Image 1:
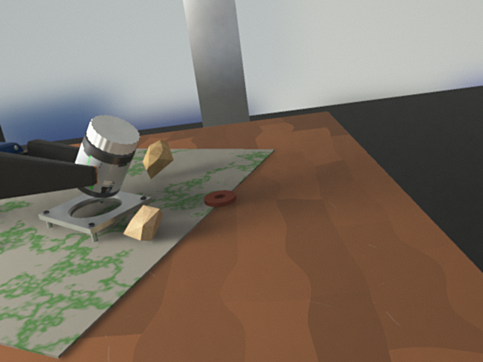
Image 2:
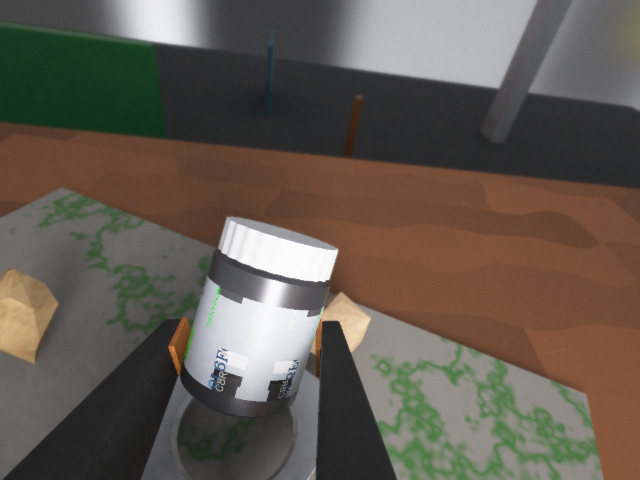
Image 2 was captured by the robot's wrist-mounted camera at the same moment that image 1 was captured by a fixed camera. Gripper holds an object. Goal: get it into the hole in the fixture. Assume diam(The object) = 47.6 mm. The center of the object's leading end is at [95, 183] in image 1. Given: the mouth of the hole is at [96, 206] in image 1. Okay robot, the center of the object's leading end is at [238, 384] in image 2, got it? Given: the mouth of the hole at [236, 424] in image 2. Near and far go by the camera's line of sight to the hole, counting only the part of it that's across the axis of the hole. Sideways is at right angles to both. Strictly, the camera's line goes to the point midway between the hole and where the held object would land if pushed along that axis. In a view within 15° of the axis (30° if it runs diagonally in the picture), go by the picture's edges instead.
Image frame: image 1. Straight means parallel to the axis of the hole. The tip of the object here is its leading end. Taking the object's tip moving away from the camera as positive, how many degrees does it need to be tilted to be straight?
-24°
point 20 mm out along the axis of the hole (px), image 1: [91, 187]
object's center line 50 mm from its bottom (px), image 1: [110, 142]
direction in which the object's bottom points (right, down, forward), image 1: [-0.44, 0.76, 0.48]
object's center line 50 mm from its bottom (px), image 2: [272, 269]
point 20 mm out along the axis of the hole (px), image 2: [236, 402]
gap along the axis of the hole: 24.2 mm
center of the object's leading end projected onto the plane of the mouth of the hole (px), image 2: [238, 412]
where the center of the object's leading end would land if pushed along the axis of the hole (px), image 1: [101, 205]

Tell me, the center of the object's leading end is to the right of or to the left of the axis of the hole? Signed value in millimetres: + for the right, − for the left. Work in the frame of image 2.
0.8

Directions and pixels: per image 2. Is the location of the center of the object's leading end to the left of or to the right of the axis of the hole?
right

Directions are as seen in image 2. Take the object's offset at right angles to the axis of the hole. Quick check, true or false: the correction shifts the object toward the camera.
True
